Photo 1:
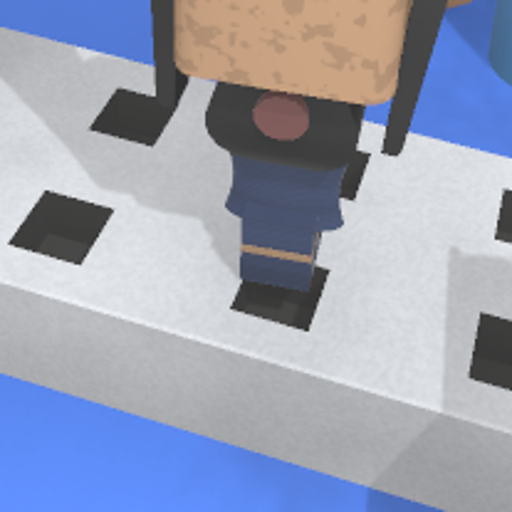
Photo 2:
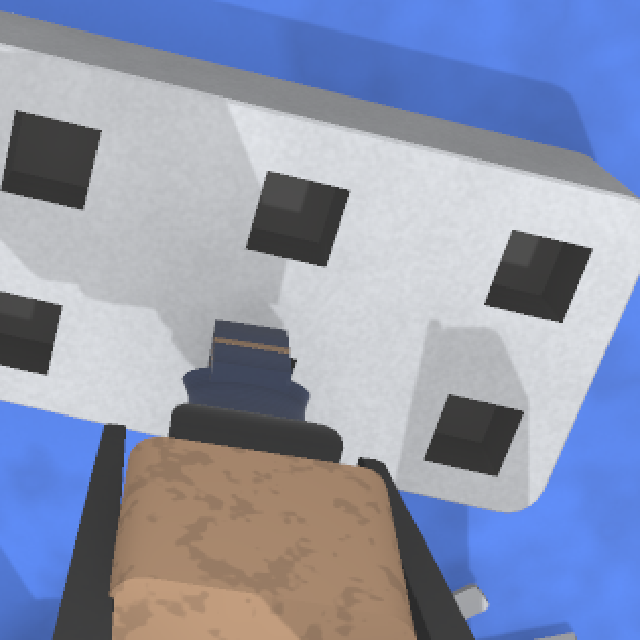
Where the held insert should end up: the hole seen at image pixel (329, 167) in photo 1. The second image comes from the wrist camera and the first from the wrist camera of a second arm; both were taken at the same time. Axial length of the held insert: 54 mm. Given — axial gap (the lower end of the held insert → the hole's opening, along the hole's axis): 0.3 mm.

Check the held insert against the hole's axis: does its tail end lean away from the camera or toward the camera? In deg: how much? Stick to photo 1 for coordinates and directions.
0°
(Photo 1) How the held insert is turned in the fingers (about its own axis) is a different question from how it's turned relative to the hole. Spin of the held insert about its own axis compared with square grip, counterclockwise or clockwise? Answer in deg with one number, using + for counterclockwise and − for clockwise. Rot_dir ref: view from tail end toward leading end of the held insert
1
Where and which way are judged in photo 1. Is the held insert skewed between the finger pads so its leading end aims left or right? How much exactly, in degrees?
3° right
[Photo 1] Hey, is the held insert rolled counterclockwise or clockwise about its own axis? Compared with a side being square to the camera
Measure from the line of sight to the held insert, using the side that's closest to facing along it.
Clockwise
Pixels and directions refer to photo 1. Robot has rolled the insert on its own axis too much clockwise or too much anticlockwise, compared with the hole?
anticlockwise
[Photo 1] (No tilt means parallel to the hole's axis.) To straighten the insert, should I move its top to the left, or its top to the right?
Top to the right
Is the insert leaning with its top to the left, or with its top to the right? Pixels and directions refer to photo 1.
Top to the left
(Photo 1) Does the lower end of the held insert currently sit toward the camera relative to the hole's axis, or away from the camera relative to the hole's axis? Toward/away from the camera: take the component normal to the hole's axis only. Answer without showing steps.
Toward
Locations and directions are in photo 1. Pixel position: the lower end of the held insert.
(281, 259)
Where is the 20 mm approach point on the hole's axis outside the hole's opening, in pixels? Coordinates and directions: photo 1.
(344, 56)
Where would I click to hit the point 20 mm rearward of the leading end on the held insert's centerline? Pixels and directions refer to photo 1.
(288, 142)
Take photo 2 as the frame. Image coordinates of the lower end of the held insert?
(245, 354)
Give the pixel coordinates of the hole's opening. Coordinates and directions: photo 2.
(297, 219)
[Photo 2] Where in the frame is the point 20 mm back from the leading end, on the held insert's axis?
(246, 442)
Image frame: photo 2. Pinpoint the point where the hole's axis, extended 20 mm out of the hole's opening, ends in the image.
(314, 288)
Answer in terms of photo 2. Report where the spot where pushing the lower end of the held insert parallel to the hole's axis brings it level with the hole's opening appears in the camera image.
(245, 353)
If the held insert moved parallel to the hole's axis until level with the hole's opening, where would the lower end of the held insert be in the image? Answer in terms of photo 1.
(281, 261)
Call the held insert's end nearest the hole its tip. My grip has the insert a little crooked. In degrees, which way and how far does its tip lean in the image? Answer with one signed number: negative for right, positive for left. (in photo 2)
-2°
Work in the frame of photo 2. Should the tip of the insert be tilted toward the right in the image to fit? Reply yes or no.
no
